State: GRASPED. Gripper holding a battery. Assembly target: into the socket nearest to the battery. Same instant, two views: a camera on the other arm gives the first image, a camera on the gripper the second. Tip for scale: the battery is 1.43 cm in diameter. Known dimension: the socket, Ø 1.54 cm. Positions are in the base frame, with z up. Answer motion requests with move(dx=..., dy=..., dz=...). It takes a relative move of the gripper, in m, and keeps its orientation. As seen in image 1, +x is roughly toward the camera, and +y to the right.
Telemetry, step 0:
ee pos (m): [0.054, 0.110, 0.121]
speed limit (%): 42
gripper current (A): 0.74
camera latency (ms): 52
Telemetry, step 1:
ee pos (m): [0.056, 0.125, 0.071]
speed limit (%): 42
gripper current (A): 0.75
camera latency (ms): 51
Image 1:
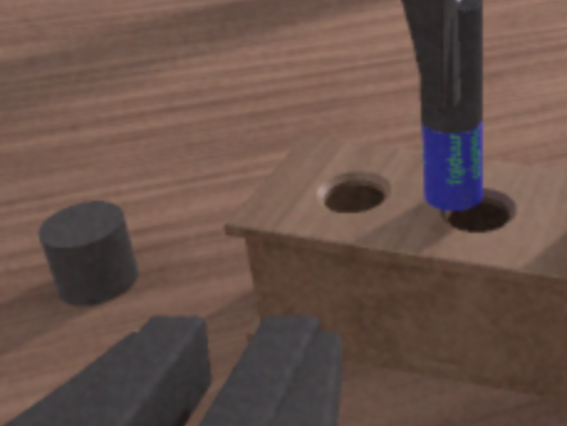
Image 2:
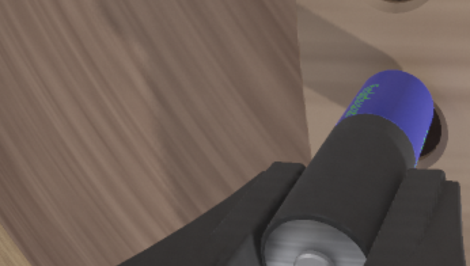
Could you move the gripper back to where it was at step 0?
move(dx=-0.002, dy=-0.015, dz=0.050)
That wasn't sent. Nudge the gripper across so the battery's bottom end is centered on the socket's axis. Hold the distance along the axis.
move(dx=0.001, dy=0.006, dz=0.000)
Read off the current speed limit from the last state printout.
42%
